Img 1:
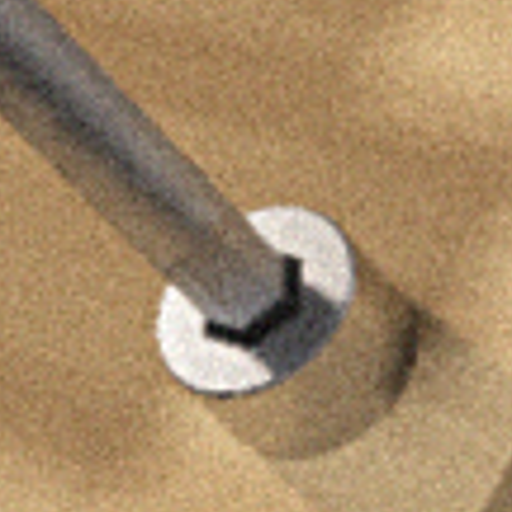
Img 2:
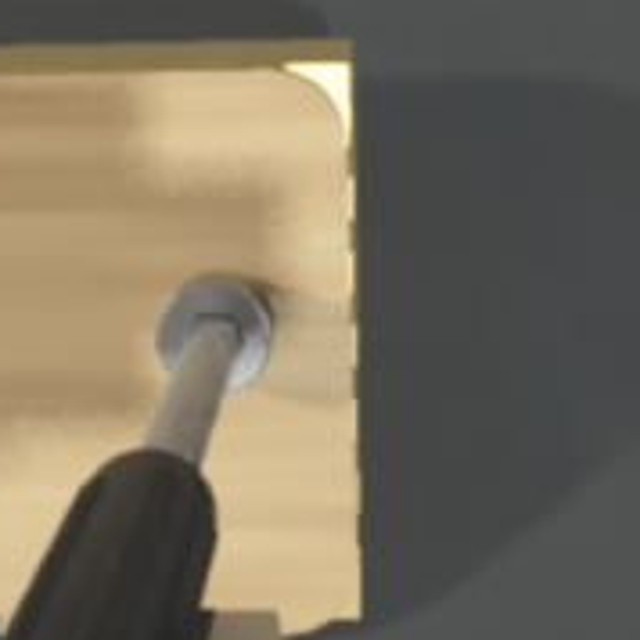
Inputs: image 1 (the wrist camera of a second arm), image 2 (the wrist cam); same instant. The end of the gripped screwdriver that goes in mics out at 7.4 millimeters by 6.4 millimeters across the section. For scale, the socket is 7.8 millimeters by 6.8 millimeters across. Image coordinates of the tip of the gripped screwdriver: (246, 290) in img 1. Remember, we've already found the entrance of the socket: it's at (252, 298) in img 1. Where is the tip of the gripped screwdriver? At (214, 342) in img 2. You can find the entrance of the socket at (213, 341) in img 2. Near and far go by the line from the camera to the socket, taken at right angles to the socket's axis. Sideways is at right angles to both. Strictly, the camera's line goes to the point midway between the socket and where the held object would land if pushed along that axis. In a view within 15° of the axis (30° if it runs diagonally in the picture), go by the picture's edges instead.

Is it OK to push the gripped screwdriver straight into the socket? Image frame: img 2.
Yes. It's lined up and straight, so push it straight in.
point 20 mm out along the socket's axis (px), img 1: (109, 154)
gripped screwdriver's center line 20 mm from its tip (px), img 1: (102, 144)
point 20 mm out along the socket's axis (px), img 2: (199, 378)
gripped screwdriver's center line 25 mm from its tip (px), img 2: (195, 390)
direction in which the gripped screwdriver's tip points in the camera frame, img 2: [-0.02, -0.15, 0.99]
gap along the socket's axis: 1 mm
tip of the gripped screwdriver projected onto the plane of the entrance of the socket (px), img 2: (214, 340)
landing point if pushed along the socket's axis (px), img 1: (254, 298)
